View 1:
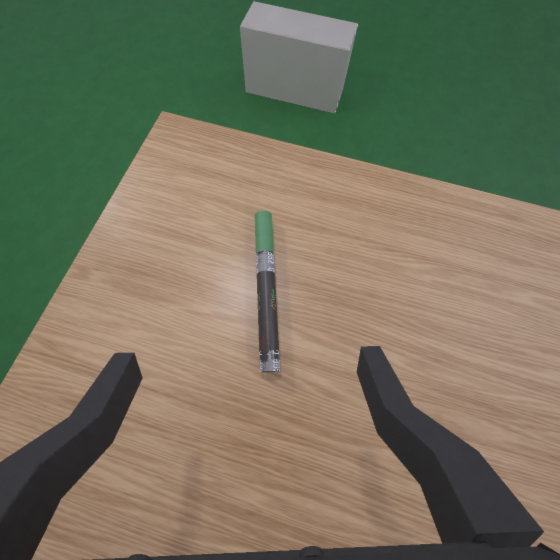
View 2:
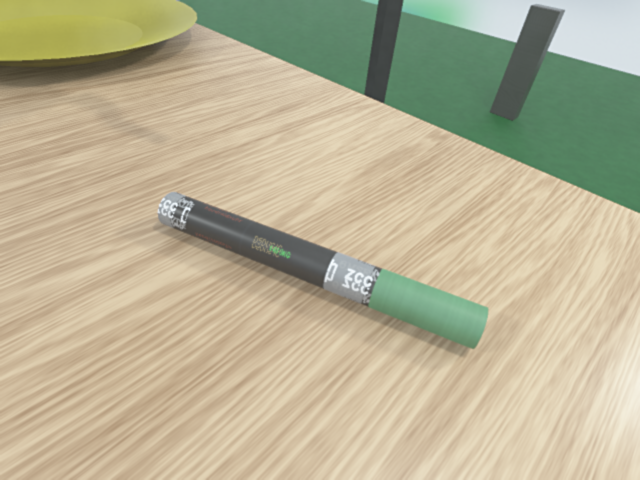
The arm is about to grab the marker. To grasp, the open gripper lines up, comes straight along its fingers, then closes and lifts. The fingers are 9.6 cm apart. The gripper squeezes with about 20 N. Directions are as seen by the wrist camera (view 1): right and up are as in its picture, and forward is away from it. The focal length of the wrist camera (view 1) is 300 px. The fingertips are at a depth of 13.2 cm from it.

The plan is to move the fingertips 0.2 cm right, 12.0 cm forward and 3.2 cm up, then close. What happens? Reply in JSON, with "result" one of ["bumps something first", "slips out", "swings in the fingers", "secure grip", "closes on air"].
{"result": "secure grip"}
